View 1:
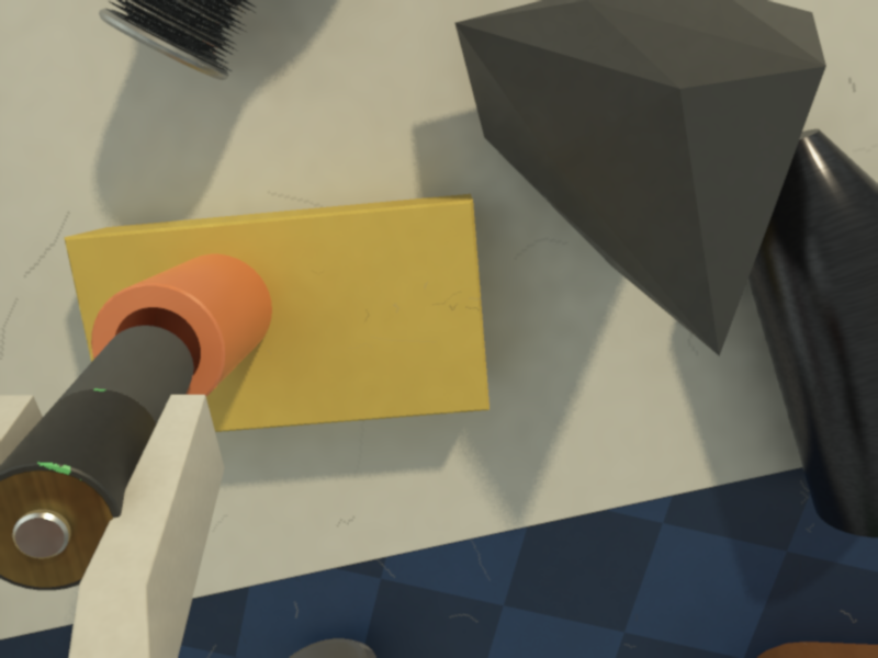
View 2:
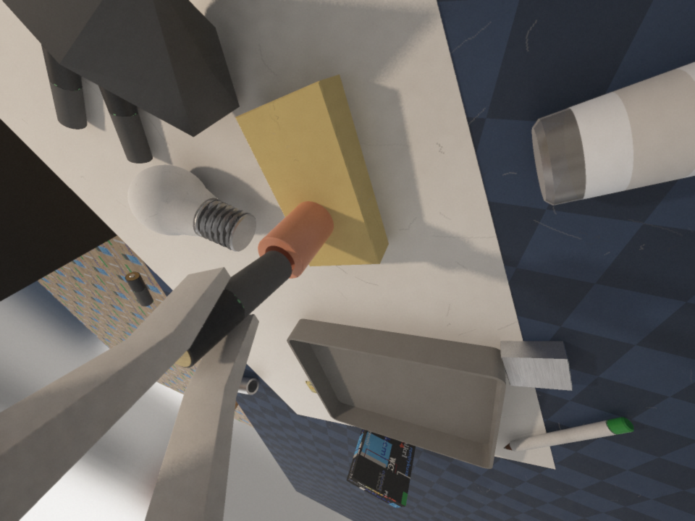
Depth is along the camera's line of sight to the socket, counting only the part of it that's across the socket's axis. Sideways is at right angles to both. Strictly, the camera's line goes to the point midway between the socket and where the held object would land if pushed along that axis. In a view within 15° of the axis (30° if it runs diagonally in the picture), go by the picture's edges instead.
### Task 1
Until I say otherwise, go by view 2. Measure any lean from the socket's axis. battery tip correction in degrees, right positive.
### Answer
-8
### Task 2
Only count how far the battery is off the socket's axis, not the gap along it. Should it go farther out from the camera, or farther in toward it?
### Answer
Farther out from the camera, 1 mm.
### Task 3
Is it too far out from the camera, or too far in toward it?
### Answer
Too far in toward the camera, 1 mm.
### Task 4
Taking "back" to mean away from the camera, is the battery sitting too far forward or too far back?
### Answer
too far forward
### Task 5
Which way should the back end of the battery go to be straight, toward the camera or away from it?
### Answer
Away from the camera, by 8°.
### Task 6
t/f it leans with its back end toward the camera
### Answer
true
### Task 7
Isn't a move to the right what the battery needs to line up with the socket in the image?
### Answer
No
